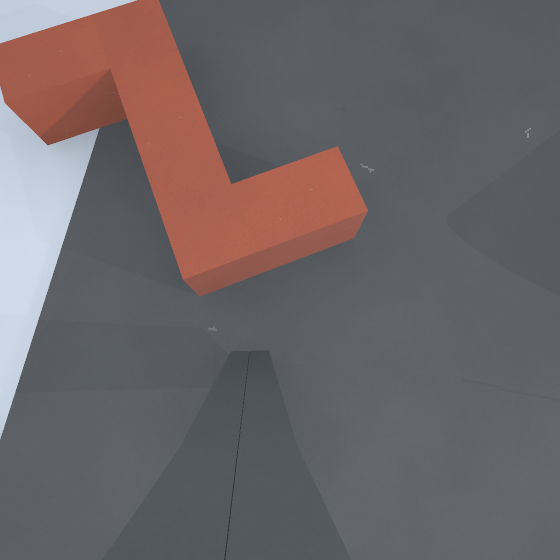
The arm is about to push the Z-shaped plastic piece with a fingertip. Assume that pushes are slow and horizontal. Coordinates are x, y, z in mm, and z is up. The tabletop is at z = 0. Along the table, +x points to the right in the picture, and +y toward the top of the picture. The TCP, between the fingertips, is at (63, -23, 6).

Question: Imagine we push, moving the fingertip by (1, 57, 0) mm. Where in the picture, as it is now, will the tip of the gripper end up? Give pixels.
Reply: (255, 207)

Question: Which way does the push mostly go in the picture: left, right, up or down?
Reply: up

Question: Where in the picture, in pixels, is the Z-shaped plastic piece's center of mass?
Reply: (178, 145)

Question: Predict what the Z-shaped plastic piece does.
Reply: It slides, and turns counterclockwise by about 10° (seen from above).

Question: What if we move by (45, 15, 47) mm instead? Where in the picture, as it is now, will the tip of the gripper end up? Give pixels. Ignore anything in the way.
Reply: (438, 294)
